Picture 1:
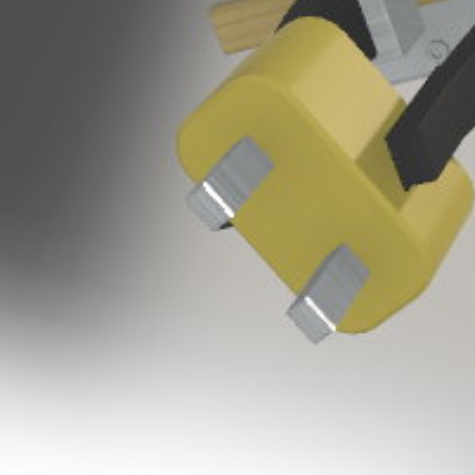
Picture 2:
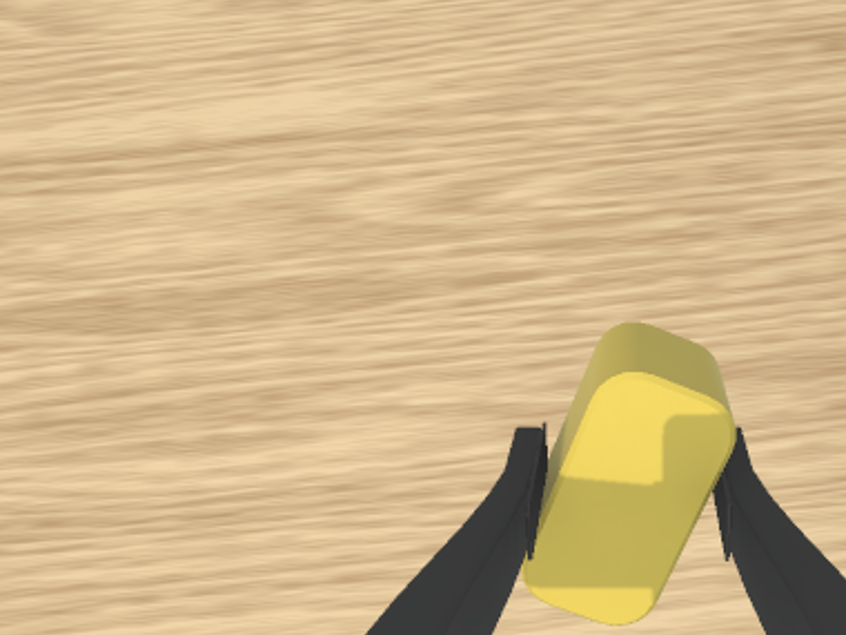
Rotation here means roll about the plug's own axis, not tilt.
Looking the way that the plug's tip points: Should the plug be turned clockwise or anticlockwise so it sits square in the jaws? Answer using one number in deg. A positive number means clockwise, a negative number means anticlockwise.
-23
